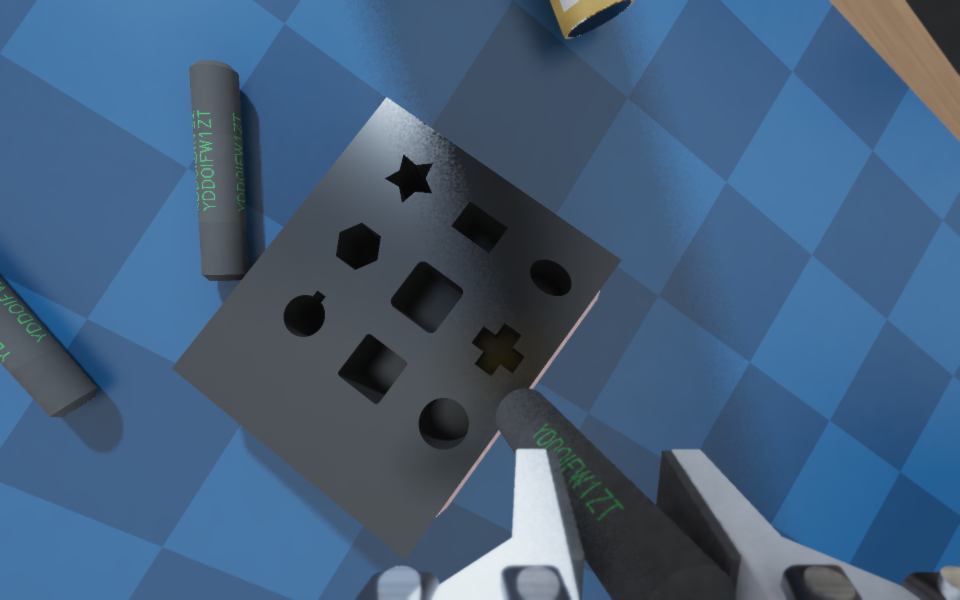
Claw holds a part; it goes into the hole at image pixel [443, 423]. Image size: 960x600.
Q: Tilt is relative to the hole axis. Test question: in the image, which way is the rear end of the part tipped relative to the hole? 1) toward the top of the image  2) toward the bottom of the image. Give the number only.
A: 2
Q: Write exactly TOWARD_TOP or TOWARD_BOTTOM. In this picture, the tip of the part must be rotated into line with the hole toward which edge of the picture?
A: TOWARD_BOTTOM
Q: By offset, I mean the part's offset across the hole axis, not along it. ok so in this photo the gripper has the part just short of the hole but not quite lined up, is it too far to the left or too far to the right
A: too far to the right
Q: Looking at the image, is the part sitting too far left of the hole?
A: No
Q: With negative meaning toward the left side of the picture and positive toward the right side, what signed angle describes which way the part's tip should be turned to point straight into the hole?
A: +17°
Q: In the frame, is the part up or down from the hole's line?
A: It's up from the line in the frame.
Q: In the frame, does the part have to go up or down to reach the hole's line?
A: It has to go down in the frame.
